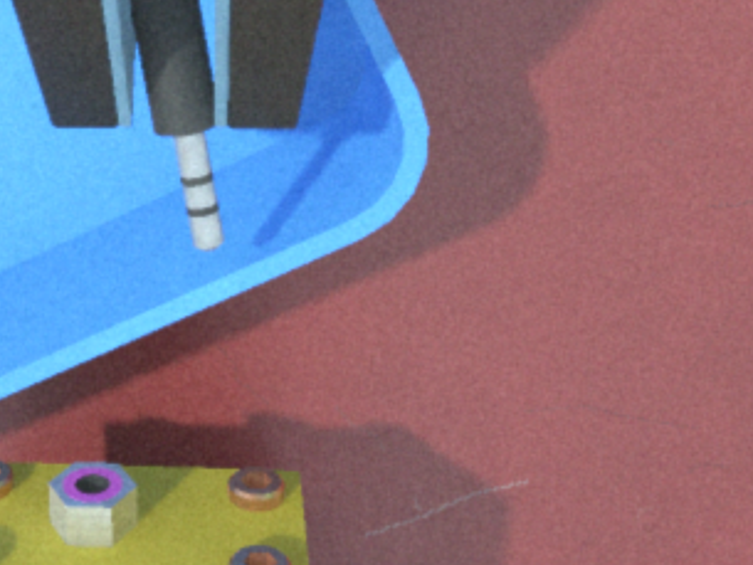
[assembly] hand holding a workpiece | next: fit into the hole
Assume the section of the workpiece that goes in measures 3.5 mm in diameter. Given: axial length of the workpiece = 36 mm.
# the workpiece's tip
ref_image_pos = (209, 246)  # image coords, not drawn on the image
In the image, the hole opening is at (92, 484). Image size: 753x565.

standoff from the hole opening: 30.2 mm
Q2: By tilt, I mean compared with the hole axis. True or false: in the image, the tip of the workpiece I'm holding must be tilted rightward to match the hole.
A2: False
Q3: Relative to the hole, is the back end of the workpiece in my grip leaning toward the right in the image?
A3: No
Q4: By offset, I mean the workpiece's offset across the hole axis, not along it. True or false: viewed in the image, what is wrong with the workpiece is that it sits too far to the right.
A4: True
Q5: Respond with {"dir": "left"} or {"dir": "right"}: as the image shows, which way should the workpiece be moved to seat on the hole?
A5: {"dir": "left"}
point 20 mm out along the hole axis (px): (88, 329)
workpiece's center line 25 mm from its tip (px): (168, 24)
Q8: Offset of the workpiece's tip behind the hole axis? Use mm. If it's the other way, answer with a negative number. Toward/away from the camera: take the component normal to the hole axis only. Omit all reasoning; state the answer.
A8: -0.6
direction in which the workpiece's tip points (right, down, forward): [0.19, 0.93, 0.30]
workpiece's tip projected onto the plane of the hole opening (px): (208, 487)
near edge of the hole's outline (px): (91, 494)
